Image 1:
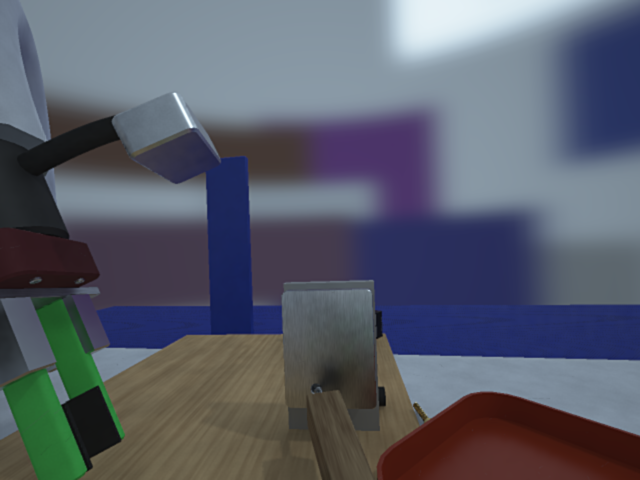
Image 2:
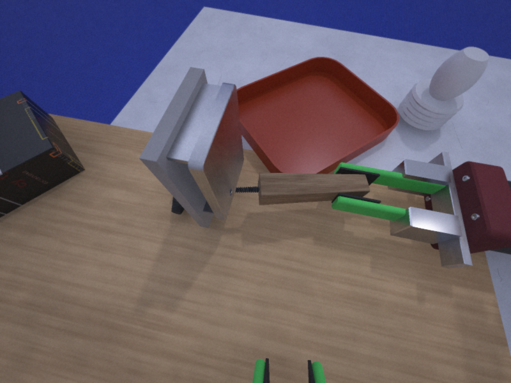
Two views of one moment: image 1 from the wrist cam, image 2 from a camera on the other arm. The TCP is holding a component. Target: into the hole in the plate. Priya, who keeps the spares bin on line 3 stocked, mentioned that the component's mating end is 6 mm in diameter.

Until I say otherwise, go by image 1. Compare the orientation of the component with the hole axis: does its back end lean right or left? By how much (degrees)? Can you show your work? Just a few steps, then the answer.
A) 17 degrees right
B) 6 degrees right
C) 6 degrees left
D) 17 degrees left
Leading end at (318, 391)
50 mm back along its center line: (334, 439)
If it were straight, that would be at (308, 434)
The difference has a component of 26.7 px right
At about 1.85 px/mm, that's 26.7 / 1.85 = 14.4 mm
Its back end leans asin(14.4 / 50) = 17° that way, so its leading end points left
Answer: A
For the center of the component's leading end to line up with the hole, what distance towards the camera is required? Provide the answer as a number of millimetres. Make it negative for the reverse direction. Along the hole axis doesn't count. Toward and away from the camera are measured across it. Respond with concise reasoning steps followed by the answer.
Image 1: leading end at (318, 391), hole at (316, 389)
Image 2: leading end at (235, 190), hole at (231, 191)
Let g be the gap along the axis, d the offset away from image 1's camera, and s the offset to the right in image 1
s ≈ 1.8 mm
In image 1 it looks 0.9 mm out along the axis: 0.44 g + 0.9 d - 0.01 s = 0.9
In image 2 it looks 3.0 mm out along the axis: 0.97 g + 0.17 d + 0.14 s = 3.0
Solving: g = 2.9 mm, d = -0.4 mm
Answer: -0.4
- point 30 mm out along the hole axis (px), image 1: (310, 411)
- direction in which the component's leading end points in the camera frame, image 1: [-0.18, -0.05, 0.98]
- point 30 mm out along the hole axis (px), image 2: (265, 198)
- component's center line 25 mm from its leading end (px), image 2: (263, 189)
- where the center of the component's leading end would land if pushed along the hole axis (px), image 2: (231, 189)
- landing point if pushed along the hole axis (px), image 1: (318, 389)
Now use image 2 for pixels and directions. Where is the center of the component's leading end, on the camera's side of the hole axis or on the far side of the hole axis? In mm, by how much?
0.8 mm to the far side
